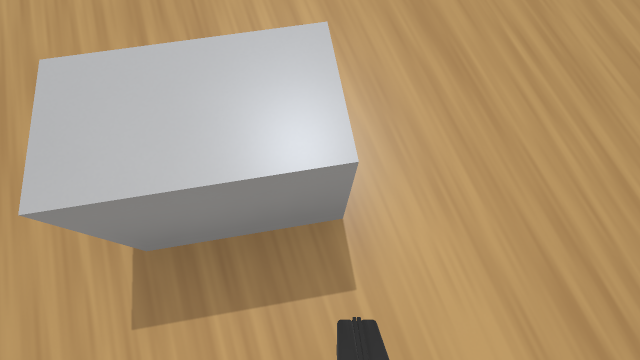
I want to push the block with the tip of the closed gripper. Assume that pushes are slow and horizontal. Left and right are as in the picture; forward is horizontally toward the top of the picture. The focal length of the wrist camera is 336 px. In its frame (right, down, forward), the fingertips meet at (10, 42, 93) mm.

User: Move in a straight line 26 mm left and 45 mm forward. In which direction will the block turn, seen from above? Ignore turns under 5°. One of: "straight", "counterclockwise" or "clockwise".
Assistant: counterclockwise

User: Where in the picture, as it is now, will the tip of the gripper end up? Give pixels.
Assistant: (271, 178)

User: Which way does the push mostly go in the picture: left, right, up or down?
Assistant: up
